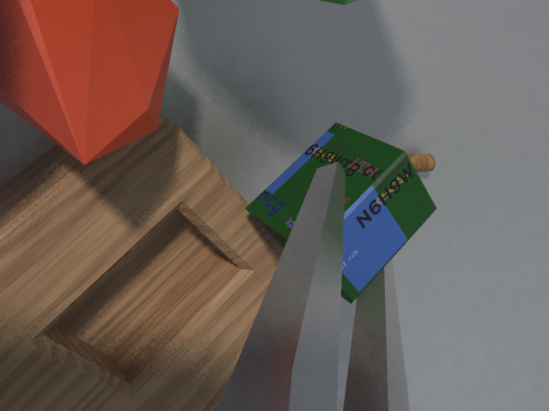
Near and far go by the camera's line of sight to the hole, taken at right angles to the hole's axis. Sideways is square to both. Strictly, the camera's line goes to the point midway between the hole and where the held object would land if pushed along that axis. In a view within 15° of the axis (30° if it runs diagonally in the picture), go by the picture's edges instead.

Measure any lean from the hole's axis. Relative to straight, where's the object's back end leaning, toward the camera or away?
It's leaning toward the camera.
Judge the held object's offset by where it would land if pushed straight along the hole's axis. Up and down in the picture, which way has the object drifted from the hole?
Up
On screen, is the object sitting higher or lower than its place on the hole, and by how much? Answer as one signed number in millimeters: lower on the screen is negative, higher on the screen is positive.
+43 mm
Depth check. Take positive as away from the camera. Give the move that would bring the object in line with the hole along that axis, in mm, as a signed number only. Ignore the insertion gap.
-10
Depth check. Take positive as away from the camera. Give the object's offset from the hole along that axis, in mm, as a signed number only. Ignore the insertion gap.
+10
